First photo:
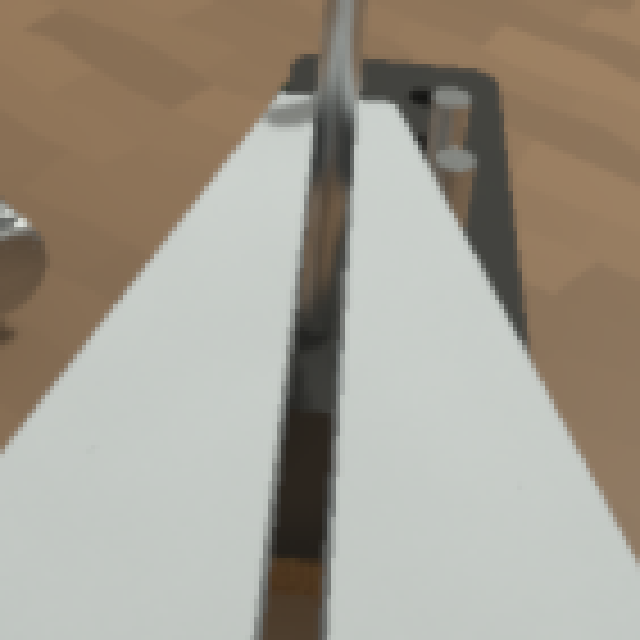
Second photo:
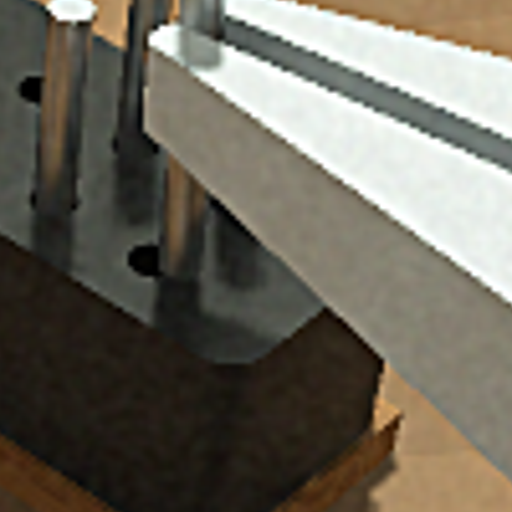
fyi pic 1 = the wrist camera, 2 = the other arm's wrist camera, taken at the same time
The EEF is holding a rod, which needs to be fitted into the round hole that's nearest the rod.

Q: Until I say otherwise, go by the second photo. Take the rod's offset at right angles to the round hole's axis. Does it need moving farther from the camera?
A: Yes.
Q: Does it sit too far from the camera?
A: No.
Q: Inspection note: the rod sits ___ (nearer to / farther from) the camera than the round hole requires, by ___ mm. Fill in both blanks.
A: Nearer to, 2 mm
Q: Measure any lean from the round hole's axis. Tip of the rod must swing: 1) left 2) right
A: 1
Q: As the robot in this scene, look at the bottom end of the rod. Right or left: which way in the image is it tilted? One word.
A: right
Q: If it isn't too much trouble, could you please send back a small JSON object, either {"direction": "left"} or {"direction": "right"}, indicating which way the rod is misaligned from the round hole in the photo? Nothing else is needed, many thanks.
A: {"direction": "right"}
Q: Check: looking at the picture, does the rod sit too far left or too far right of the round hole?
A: Too far right
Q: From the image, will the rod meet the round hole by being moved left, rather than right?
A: Yes
